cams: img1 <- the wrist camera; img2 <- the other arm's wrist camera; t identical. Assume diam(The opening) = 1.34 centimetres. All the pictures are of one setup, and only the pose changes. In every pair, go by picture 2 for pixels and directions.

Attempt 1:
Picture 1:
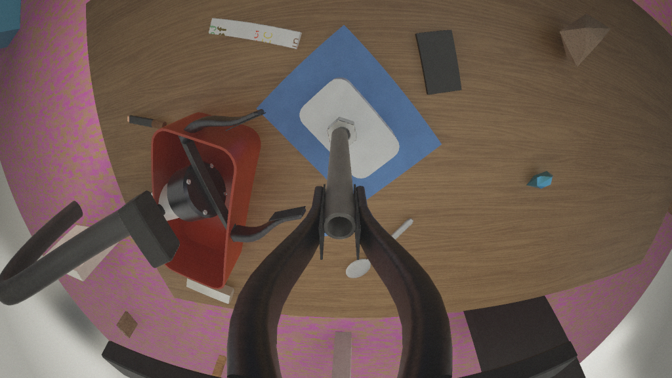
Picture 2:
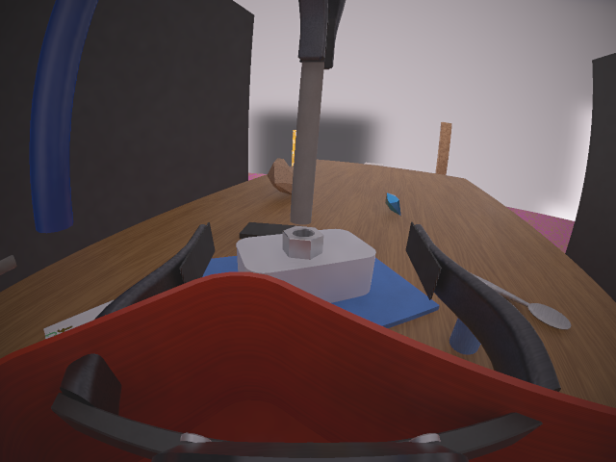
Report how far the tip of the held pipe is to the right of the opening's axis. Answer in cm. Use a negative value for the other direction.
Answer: -0.18

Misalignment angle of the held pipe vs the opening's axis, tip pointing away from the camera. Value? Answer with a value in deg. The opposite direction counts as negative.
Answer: -2
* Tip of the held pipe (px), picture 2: (300, 221)
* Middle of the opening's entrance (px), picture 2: (303, 232)
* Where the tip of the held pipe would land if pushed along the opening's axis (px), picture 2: (300, 233)
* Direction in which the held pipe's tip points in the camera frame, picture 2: [-0.08, 0.95, 0.31]
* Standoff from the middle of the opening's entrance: 0.76 cm

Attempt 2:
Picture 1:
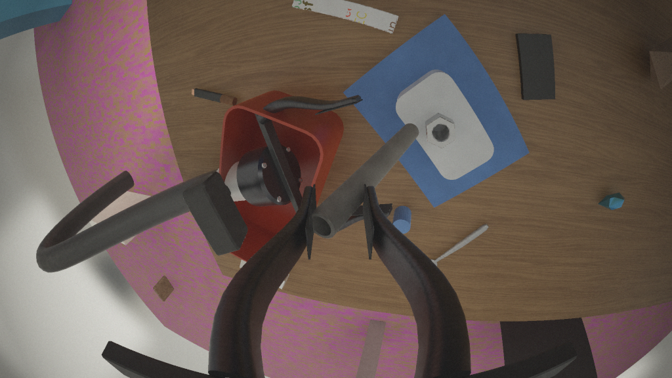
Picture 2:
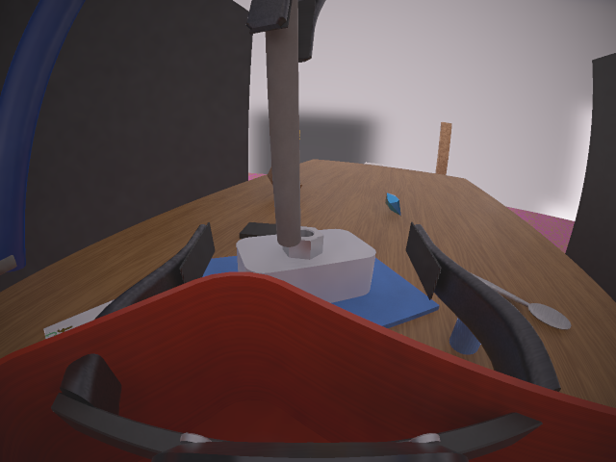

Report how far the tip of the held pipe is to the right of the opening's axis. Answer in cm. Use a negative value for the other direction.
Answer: -0.79

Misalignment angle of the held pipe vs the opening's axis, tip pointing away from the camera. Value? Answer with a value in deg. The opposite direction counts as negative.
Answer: 16
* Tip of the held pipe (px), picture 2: (289, 239)
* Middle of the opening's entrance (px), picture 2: (303, 232)
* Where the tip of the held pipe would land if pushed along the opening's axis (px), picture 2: (289, 246)
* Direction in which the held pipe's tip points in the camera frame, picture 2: [0.00, 0.80, 0.60]
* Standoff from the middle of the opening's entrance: 0.43 cm

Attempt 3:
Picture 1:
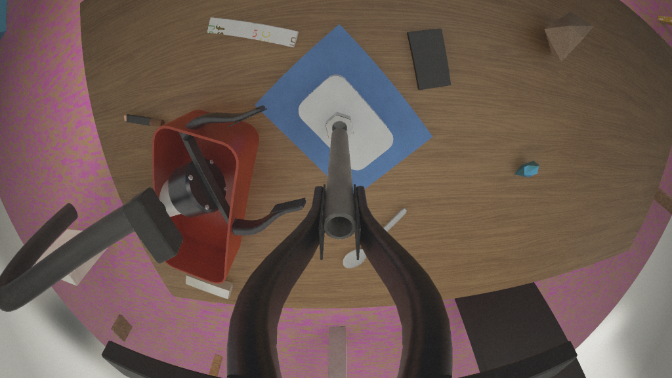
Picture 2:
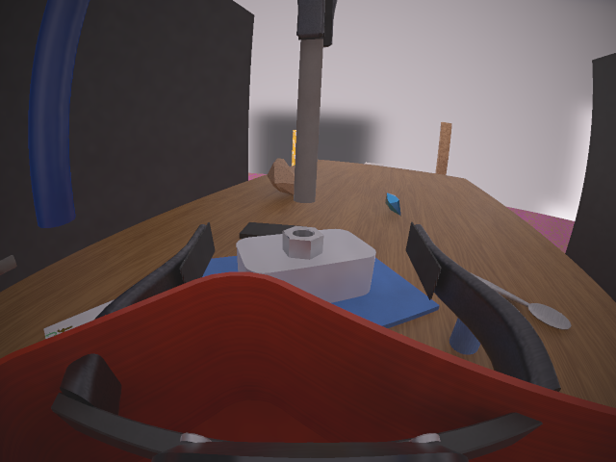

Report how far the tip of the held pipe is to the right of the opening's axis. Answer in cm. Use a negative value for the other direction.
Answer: 0.00

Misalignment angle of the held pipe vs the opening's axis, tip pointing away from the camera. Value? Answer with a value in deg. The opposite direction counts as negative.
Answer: 0
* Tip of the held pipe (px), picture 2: (304, 200)
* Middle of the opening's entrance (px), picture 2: (303, 232)
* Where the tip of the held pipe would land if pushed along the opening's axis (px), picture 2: (303, 232)
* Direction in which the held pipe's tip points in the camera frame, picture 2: [-0.05, 0.93, 0.35]
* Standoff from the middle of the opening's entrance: 2.07 cm

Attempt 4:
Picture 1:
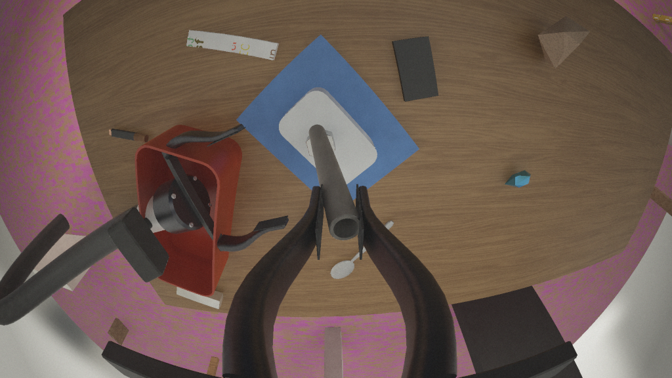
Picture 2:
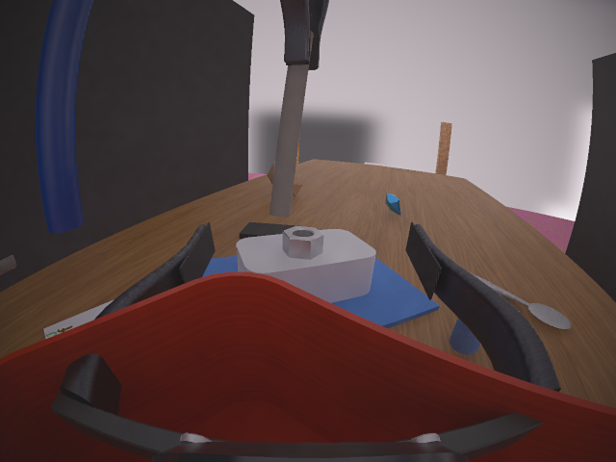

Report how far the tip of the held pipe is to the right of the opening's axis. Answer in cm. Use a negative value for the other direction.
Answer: -1.49

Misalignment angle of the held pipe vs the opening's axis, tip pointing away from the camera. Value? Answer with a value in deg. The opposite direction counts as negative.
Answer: -7
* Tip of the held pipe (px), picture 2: (279, 214)
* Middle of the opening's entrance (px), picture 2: (303, 232)
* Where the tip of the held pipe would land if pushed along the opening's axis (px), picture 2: (279, 229)
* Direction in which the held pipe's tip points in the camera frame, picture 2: [-0.12, 0.97, 0.23]
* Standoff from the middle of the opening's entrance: 0.99 cm

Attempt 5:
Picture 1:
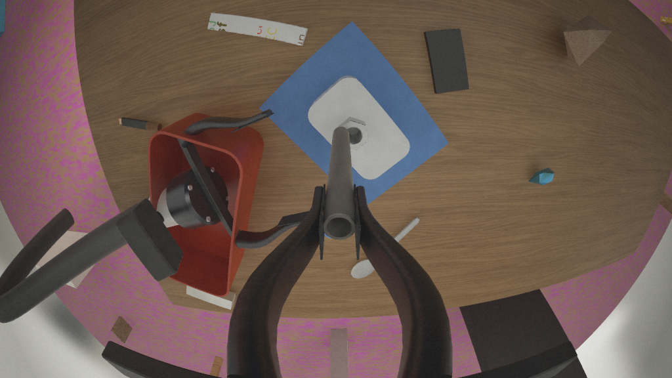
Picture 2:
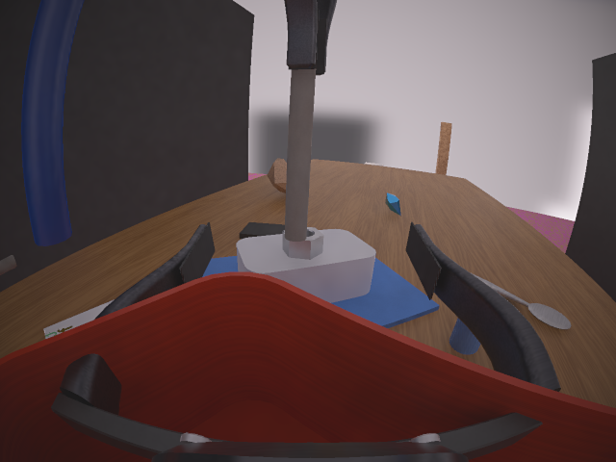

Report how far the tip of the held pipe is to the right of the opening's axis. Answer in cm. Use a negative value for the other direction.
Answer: -0.45

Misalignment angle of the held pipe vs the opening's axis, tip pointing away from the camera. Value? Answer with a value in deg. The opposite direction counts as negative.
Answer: 1
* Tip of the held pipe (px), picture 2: (295, 237)
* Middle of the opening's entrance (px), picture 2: (303, 232)
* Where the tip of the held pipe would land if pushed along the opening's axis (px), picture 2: (295, 237)
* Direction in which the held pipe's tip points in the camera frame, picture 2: [-0.05, 0.93, 0.37]
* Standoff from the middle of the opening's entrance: 0.03 cm

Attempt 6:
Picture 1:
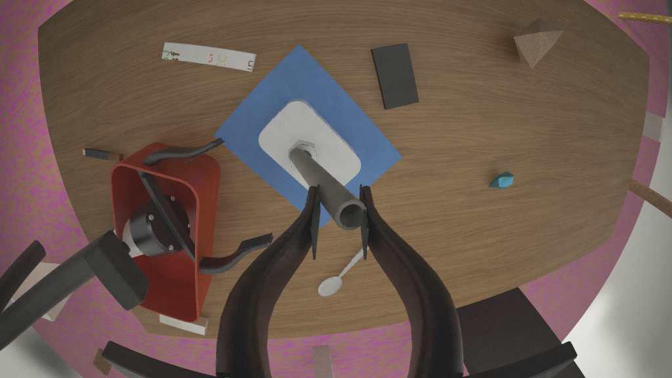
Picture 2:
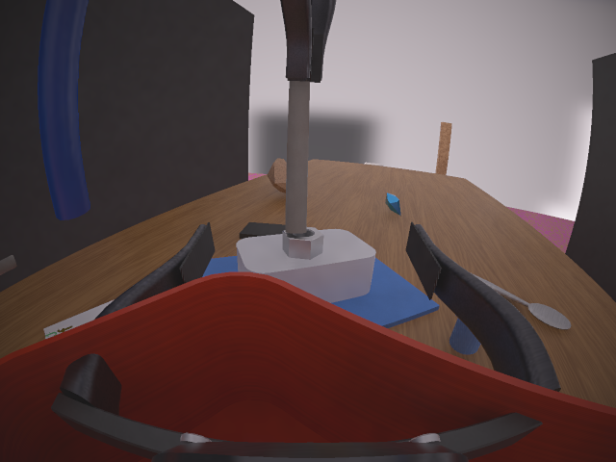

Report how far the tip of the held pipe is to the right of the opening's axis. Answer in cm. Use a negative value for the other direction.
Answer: -0.45

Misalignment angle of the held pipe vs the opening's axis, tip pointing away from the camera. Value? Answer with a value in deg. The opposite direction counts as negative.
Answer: -13
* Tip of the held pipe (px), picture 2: (295, 231)
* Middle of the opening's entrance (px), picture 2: (303, 232)
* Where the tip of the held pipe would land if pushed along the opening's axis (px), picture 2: (295, 234)
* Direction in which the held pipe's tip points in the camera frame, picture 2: [-0.02, 0.99, 0.14]
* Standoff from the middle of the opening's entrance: 0.16 cm
